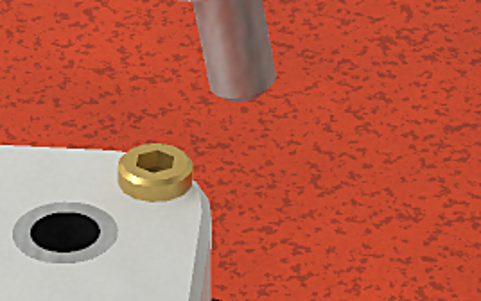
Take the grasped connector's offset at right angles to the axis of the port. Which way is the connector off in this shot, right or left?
It's off to the right.

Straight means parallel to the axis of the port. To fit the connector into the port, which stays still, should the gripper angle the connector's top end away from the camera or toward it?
Angle the top end 3 degrees toward the camera.

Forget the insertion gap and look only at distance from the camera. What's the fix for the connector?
Move it away from the camera.

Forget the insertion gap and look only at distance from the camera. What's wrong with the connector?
Too close to the camera.

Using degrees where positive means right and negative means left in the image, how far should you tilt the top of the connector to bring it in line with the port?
11°

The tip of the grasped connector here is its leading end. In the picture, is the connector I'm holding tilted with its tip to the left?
No

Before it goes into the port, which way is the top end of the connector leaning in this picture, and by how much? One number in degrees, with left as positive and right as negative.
11°
